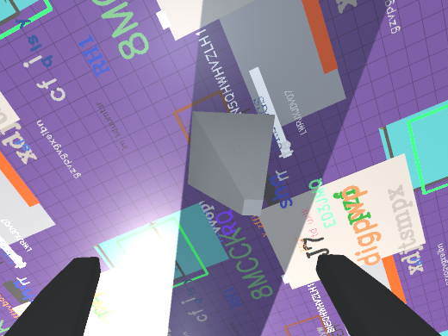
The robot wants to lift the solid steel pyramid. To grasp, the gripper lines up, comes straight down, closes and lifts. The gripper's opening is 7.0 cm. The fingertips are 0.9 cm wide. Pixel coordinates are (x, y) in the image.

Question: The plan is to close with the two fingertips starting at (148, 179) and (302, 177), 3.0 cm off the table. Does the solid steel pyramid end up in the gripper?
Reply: Yes.
